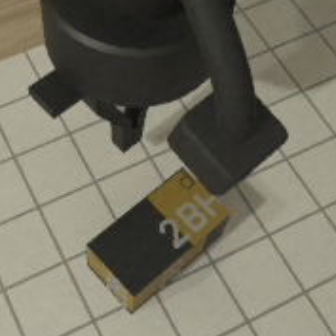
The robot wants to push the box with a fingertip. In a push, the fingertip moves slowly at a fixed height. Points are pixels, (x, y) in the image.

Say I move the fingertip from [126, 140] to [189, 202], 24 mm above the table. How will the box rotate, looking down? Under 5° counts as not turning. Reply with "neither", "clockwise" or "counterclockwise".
clockwise
